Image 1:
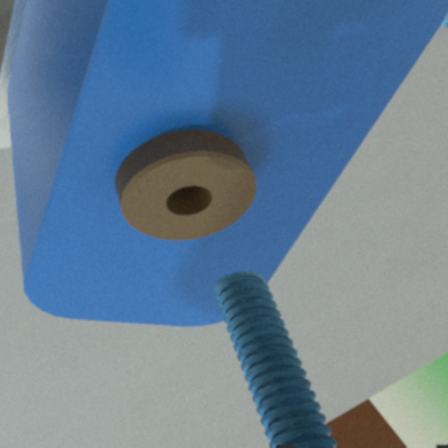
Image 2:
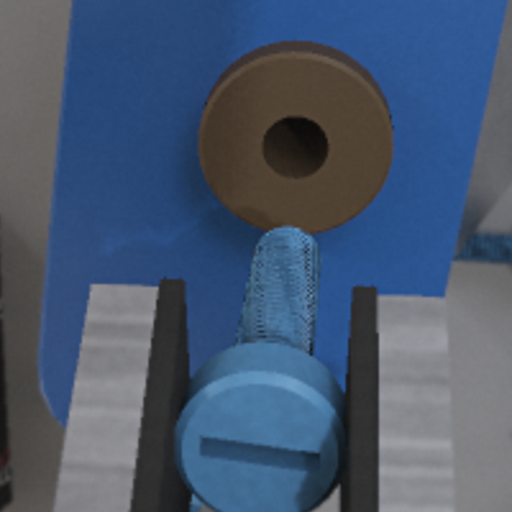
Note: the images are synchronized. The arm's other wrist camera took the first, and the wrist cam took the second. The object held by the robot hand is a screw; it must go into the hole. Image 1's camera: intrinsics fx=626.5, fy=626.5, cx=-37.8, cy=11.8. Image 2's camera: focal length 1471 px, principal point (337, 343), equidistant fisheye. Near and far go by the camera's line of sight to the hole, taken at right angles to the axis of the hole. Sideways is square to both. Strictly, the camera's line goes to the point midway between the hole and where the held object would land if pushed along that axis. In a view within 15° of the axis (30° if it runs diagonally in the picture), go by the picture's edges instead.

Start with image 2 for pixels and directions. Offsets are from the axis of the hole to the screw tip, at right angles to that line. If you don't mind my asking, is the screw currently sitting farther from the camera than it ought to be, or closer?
farther
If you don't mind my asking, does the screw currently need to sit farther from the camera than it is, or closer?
closer
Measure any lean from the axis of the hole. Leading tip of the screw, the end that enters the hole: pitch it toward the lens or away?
Toward the lens
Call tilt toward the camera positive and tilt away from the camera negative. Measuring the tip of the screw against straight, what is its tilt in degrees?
-3°
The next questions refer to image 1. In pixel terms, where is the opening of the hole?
(189, 200)
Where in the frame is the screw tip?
(238, 284)
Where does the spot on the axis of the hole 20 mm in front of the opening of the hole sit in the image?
(255, 381)
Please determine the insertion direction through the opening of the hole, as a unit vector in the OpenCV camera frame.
[0.00, -0.56, 0.83]
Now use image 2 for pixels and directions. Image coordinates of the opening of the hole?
(295, 147)
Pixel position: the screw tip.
(287, 257)
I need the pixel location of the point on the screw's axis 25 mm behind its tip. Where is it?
(265, 416)
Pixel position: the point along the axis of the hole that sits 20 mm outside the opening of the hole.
(287, 247)
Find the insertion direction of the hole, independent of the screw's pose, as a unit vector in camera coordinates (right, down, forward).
[0.00, -0.45, 0.89]
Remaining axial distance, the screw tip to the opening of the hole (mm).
12.9 mm
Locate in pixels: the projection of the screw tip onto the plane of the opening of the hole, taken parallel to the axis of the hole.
(292, 192)
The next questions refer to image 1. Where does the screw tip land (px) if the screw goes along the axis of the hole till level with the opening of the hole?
(196, 178)
